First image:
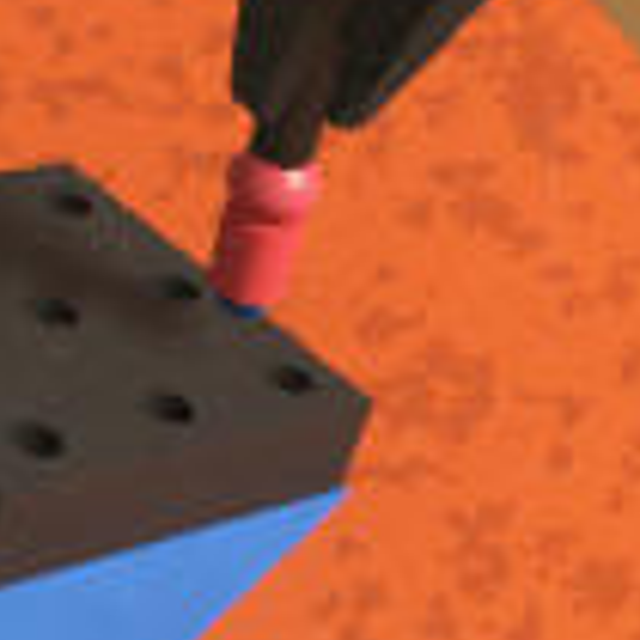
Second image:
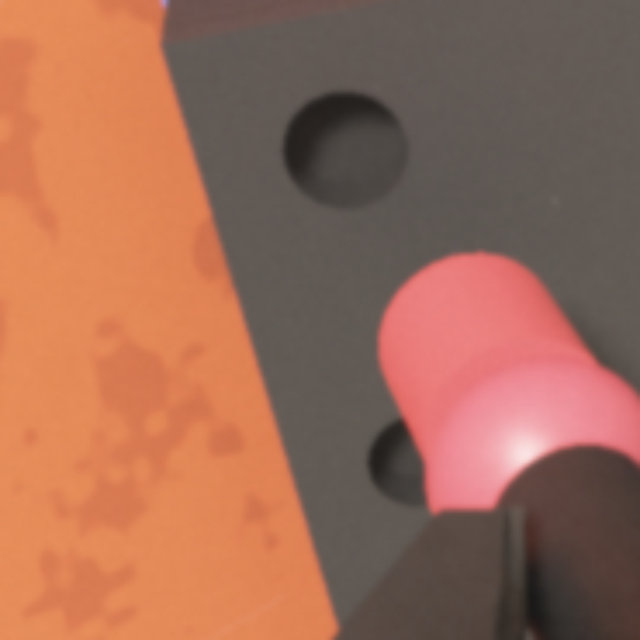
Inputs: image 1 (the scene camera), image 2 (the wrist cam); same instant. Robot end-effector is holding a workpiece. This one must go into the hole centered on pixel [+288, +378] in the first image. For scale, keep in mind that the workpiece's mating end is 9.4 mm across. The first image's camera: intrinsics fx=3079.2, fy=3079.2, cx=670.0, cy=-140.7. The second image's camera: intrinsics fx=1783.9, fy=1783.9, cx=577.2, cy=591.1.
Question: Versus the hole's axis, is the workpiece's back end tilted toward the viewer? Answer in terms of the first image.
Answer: Yes

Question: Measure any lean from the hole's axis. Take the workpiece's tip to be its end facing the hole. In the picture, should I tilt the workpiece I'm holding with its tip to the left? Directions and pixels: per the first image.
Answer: Yes

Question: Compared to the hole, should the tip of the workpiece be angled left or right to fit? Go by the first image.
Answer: Left.

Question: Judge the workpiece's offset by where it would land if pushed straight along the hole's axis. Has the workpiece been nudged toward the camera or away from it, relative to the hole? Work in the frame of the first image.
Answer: Away from it

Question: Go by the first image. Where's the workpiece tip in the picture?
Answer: (240, 304)

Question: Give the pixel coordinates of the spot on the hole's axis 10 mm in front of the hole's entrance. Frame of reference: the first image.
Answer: (306, 333)

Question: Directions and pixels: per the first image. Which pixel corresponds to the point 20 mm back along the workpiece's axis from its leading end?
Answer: (263, 217)

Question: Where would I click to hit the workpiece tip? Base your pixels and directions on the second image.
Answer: (453, 312)

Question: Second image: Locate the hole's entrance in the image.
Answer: (345, 151)

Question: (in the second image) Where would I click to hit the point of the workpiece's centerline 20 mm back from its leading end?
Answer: (516, 421)

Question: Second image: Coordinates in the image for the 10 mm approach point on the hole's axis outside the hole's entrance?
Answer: (349, 200)

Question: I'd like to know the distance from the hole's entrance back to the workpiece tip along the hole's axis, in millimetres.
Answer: 9.8 mm

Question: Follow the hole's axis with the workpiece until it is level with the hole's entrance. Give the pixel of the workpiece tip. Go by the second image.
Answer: (445, 260)

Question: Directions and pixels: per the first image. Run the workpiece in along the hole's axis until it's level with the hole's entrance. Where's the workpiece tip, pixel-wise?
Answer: (222, 349)

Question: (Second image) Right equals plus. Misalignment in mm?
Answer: 7.5 mm

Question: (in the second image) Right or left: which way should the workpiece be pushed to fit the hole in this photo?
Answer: It should be pushed to the left.
